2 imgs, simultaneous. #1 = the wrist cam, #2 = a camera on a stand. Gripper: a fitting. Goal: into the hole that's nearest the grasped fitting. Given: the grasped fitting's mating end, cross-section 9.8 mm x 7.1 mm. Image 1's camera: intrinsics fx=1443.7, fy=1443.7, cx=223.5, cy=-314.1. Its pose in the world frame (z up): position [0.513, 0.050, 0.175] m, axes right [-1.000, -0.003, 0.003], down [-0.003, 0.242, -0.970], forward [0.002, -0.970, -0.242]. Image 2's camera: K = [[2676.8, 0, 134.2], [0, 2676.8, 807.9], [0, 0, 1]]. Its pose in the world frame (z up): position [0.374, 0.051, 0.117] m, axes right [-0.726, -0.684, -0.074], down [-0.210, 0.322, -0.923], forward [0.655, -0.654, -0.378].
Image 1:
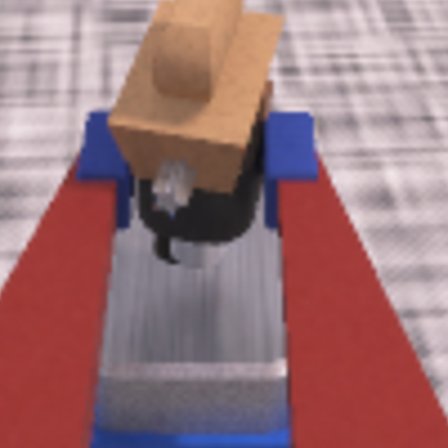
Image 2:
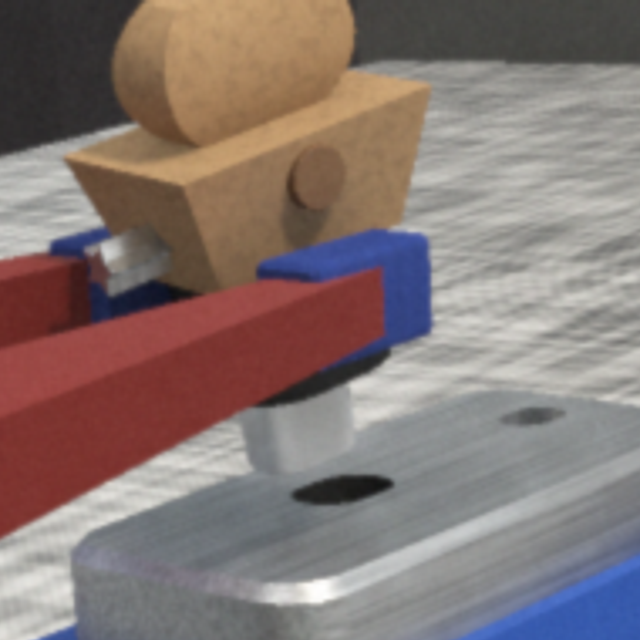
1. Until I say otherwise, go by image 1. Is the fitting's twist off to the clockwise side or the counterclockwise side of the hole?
clockwise
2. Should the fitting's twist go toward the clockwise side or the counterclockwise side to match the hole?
counterclockwise
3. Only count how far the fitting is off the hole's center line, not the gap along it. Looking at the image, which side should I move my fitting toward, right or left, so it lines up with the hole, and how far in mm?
Left, 2.6 mm
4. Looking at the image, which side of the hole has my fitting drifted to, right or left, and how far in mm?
Right, 2.6 mm
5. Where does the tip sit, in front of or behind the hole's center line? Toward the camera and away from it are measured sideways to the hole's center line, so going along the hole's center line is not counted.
in front
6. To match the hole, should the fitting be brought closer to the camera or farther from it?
Farther
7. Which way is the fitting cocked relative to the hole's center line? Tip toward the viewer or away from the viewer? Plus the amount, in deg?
away, 10 deg
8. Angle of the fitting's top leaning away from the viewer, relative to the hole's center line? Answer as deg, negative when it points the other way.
-10
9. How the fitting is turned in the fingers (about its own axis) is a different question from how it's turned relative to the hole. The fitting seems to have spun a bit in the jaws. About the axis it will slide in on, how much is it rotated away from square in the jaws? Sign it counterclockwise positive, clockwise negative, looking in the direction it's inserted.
-13°
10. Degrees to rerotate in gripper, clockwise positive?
-13°
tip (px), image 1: (200, 242)
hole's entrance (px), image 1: (180, 241)
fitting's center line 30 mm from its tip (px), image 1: (200, 55)
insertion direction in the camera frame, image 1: [0.00, 0.97, 0.24]
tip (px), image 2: (303, 451)
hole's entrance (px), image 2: (342, 489)
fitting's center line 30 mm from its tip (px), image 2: (242, 98)
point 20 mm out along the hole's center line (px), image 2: (331, 259)
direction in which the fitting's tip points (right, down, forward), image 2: [0.19, 0.85, 0.49]
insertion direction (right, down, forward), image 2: [0.07, 0.92, 0.38]
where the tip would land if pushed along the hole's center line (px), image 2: (306, 518)
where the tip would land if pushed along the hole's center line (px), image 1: (200, 280)
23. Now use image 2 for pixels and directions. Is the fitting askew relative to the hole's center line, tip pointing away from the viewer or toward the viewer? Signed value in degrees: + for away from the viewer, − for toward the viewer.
+8
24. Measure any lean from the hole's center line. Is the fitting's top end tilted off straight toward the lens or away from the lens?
Toward the lens, 8 degrees.
